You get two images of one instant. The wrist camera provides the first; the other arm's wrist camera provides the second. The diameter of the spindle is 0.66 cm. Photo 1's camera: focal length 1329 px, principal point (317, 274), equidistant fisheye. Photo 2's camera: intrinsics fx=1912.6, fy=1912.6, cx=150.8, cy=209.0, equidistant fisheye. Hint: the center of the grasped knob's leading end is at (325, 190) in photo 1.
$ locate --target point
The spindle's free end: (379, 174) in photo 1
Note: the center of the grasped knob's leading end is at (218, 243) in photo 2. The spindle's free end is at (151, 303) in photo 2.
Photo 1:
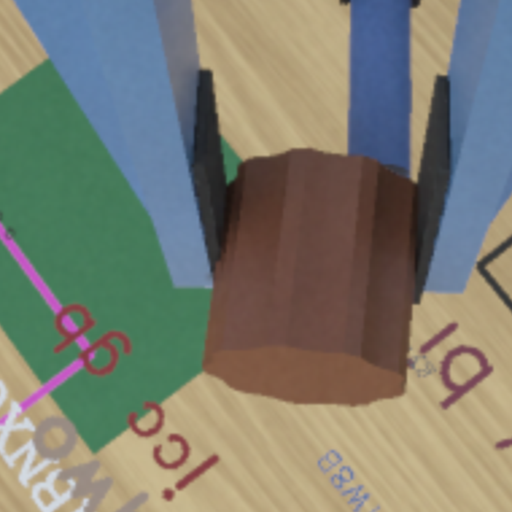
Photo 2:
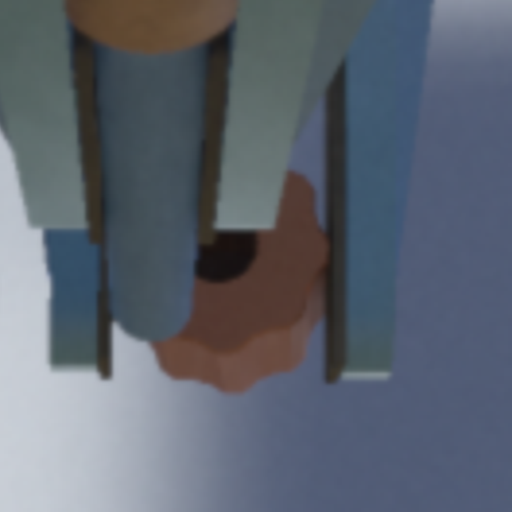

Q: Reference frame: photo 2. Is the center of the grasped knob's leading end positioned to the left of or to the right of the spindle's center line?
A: Right

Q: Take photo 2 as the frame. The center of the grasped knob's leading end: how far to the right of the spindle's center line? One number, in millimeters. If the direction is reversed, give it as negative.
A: 5.2

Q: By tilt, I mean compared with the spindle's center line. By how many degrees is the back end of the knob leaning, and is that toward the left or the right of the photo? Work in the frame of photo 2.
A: 4.3°, toward the right.

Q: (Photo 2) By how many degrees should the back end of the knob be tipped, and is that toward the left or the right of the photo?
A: 4.3°, toward the left.

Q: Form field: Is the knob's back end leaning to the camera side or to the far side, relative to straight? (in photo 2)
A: The back end leans 5.1° to the far side.

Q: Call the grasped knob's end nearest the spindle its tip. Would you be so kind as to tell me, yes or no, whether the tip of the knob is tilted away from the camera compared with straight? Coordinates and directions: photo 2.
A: No

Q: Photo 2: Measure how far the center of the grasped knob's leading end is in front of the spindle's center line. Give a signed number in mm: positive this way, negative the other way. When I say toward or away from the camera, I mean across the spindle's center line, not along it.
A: -6.9

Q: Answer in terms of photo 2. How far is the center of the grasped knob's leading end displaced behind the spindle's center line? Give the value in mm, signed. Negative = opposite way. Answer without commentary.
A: 6.9
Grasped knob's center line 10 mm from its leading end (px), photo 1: (314, 287)
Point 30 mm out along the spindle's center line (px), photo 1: (375, 469)
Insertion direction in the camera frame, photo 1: [0.02, -0.96, 0.27]
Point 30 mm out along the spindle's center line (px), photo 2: (151, 399)
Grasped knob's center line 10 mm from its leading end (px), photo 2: (223, 272)
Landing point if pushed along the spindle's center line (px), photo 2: (219, 226)
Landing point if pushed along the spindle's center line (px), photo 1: (326, 149)

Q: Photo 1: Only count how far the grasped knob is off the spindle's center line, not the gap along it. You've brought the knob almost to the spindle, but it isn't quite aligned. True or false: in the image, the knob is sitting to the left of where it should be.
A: True

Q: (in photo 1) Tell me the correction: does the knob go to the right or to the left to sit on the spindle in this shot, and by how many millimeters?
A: To the right, 5.3 millimeters

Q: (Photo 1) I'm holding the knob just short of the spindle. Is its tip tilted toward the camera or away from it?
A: Away from the camera.
